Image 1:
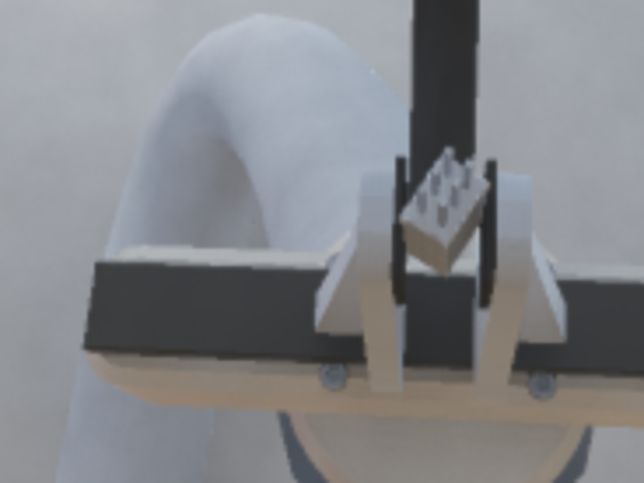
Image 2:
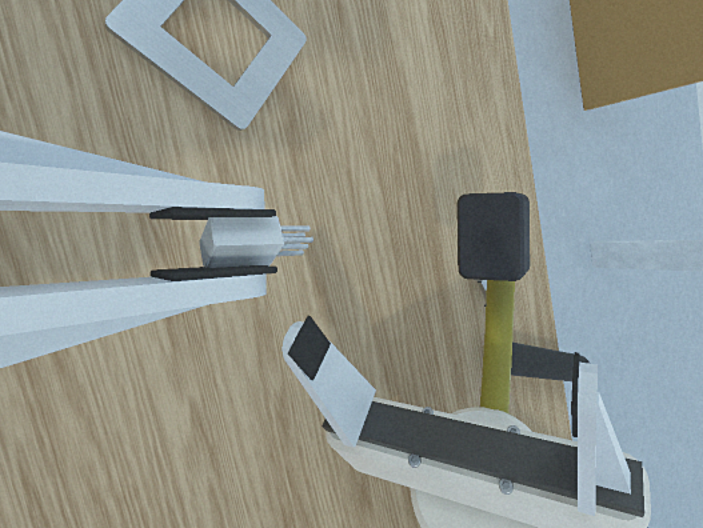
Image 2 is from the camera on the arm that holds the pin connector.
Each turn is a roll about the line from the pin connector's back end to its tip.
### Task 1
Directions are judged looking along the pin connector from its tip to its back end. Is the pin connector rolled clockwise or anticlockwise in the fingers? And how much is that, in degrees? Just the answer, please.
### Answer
31° clockwise
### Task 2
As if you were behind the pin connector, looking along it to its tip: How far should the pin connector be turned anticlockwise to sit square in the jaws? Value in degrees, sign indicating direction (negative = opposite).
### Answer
-31
